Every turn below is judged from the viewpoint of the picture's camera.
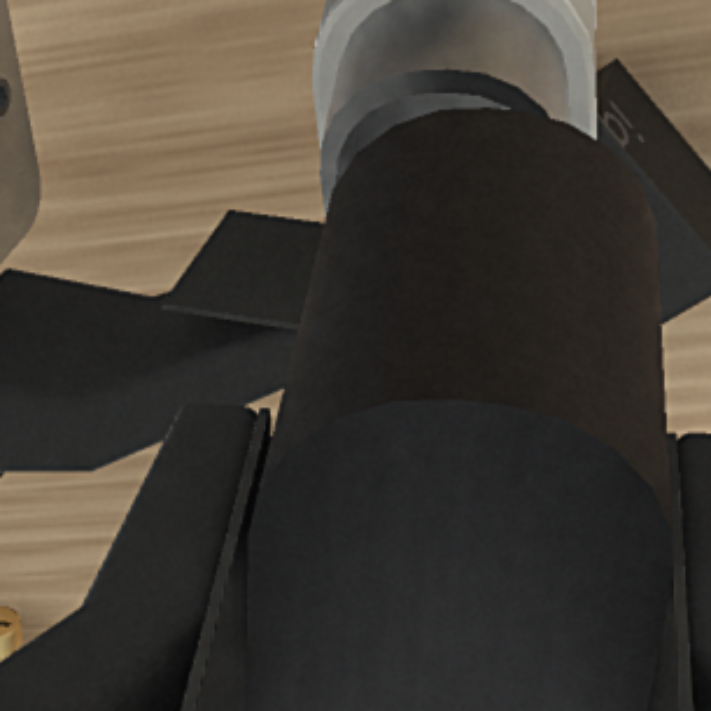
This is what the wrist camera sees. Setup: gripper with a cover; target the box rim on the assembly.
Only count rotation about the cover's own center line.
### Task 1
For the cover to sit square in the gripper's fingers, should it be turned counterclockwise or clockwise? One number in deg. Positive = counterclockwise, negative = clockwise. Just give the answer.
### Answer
3

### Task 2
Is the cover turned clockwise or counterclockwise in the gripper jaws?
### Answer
Clockwise
